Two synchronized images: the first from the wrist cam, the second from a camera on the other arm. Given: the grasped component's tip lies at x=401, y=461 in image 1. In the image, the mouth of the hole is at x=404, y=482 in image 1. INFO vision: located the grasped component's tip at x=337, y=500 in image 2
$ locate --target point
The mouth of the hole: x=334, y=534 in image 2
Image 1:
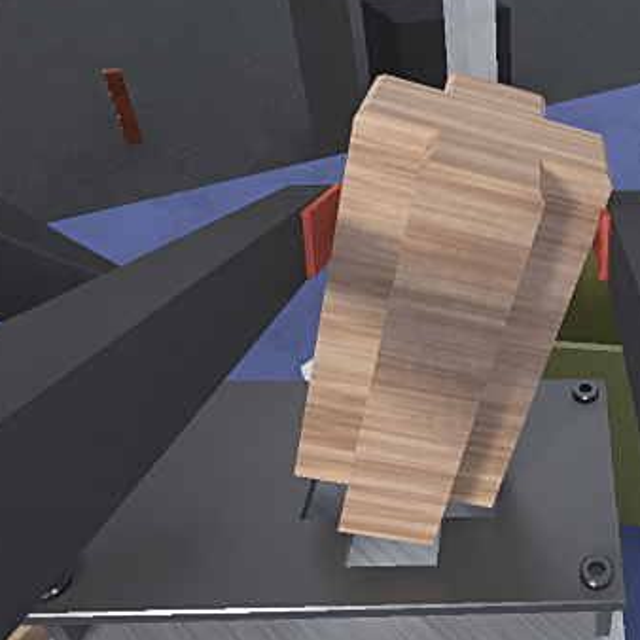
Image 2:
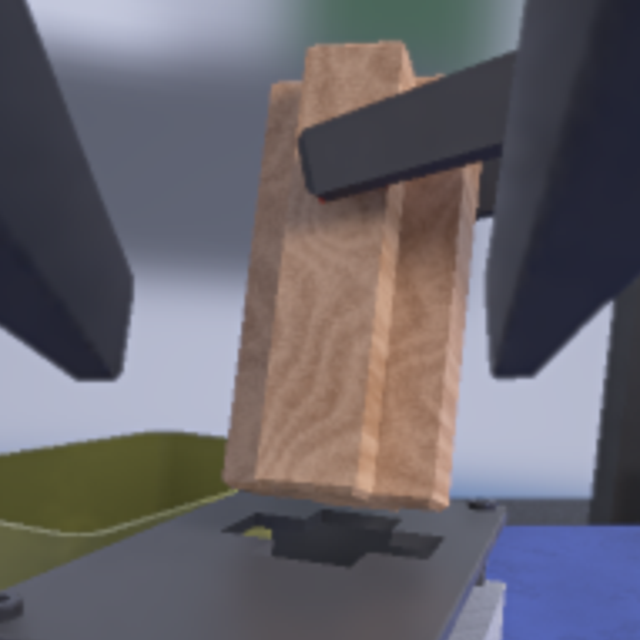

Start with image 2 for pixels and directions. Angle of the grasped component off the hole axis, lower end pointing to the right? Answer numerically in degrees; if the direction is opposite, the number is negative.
-2.7

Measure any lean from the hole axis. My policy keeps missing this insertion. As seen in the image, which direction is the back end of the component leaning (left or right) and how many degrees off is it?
Right, 2.7 degrees

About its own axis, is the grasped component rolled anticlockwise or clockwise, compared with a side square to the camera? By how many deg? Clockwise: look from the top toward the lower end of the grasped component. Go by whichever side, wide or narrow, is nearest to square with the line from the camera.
16.6° clockwise

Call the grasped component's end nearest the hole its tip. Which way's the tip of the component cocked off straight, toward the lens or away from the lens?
Toward

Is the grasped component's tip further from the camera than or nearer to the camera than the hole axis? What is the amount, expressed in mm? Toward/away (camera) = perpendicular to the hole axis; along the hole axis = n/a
0.1 mm nearer

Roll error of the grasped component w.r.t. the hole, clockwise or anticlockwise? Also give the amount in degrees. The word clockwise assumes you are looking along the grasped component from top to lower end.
0.3° clockwise
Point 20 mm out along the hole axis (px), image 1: x=395, y=415
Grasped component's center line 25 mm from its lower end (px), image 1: x=425, y=373
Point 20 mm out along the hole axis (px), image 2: x=341, y=427
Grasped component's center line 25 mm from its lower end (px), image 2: x=351, y=367
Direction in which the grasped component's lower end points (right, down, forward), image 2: [-0.10, 0.99, -0.10]
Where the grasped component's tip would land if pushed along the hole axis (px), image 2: x=334, y=534
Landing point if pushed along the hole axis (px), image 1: x=404, y=482

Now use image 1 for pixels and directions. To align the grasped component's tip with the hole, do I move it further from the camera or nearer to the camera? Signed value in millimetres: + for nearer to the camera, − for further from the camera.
0.0
